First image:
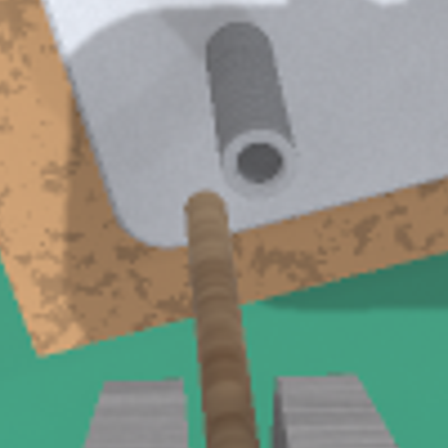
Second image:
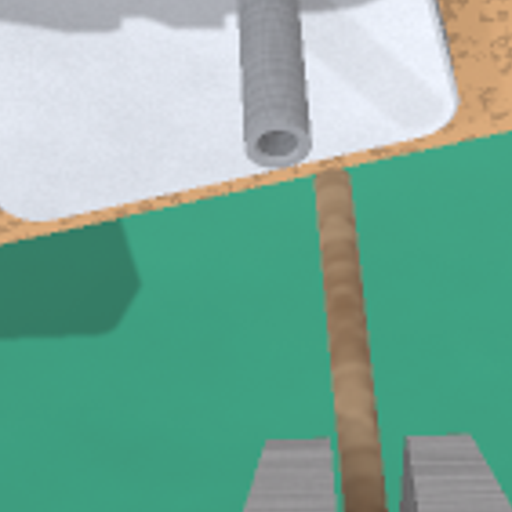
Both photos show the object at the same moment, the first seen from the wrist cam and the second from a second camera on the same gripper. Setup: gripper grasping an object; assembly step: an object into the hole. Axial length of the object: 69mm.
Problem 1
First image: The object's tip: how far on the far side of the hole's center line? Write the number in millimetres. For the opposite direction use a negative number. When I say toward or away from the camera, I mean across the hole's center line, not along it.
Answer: 0.6
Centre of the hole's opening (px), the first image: (259, 165)
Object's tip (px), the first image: (205, 208)
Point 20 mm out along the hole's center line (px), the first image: (275, 251)
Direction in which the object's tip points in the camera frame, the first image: [-0.02, -0.40, 0.91]
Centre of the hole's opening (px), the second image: (278, 146)
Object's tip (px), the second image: (332, 178)
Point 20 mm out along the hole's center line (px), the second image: (286, 268)
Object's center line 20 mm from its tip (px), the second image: (345, 306)
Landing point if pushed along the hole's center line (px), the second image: (328, 136)
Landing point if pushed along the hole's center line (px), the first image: (202, 178)

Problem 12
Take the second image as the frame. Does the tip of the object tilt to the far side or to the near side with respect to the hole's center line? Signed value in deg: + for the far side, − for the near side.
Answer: 0

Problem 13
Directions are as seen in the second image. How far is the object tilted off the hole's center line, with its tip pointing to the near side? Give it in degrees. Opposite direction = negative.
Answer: 0
